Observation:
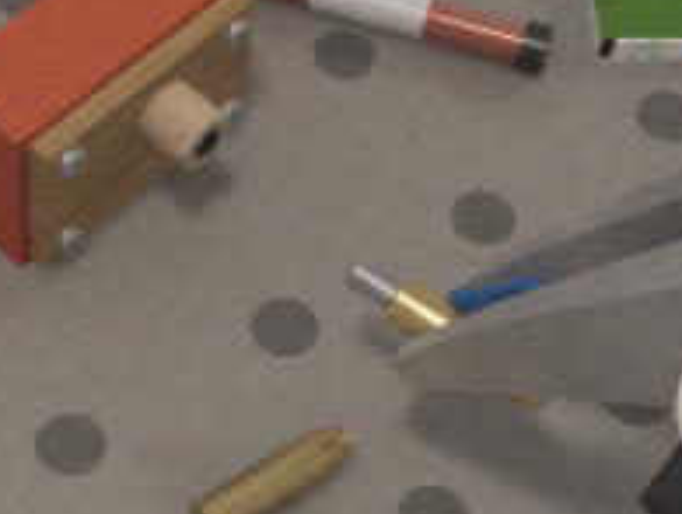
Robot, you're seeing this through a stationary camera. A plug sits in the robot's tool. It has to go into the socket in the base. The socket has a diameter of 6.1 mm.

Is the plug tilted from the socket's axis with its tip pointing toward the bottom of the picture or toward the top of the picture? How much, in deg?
down, 5.9°
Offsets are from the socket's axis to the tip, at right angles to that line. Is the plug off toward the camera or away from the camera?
toward the camera
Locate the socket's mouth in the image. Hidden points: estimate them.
[207, 143]
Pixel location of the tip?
[351, 268]
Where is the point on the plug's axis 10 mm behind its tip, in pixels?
[395, 297]
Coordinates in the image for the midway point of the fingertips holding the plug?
[432, 328]
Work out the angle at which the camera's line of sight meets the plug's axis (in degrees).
75.5°
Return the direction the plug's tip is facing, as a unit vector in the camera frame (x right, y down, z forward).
[-0.80, -0.52, 0.30]
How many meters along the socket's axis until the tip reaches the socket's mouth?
0.0395 m
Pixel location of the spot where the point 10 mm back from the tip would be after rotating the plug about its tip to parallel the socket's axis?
[391, 301]
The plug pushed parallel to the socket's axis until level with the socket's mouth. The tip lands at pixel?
[199, 144]
